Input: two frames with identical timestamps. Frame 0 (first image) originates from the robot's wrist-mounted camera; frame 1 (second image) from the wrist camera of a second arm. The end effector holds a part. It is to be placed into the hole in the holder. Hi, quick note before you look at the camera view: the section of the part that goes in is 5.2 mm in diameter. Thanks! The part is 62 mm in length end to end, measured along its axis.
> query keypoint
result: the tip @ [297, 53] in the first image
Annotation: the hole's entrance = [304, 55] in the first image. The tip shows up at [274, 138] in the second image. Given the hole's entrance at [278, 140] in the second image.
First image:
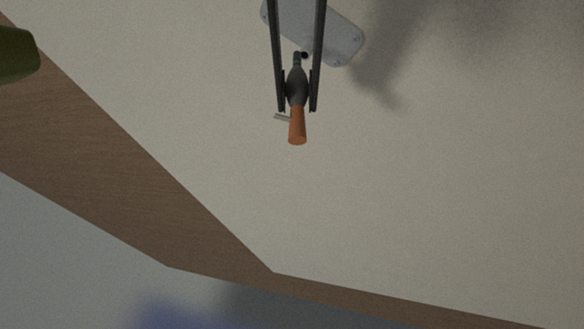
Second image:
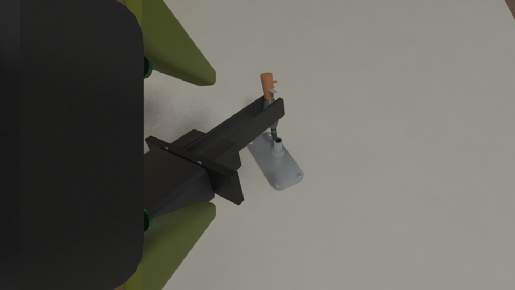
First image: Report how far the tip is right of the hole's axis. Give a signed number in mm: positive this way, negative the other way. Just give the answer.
-4.7
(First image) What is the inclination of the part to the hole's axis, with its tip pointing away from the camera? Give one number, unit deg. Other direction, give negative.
-5
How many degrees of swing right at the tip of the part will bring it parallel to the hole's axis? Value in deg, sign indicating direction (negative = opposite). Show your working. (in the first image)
Tip at [297, 53]
50 mm back along its center line: [297, 121]
If it were straight, that would be at [271, 108]
The difference has a component of 29.1 px right
At about 1.88 px/mm, that's 29.1 / 1.88 = 15.5 mm
Its rear end leans asin(15.5 / 50) = 18° that way, so its tip points left
Answer: 18
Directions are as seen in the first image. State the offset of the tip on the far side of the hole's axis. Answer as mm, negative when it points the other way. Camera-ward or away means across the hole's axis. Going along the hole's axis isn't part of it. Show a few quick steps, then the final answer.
The first image: tip at [297, 53], hole at [304, 55]
The second image: tip at [274, 138], hole at [278, 140]
Let g be the gap along the axis, d the offset away from the first image's camera, and s the offset to the right in the first image
s ≈ -4.7 mm
In the first image it looks 0.9 mm out along the axis: 0.59 g + 0.81 d + 0.02 s = 0.9
In the second image it looks -3.1 mm across the axis (right is positive): 0.79 d - 0.61 s = -3.1
Solving: g = 12.1 mm, d = -7.6 mm
Answer: -7.6
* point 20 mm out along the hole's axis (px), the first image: [296, 73]
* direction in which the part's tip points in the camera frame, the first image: [0.00, -0.91, 0.42]
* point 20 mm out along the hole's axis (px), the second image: [278, 126]
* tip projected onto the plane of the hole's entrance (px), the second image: [274, 146]
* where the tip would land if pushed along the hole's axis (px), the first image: [302, 42]
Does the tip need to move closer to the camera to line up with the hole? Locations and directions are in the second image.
no
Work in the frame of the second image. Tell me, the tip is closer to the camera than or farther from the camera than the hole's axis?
closer
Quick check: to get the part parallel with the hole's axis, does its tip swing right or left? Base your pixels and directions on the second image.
left
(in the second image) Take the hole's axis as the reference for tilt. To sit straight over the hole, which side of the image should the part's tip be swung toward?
Left
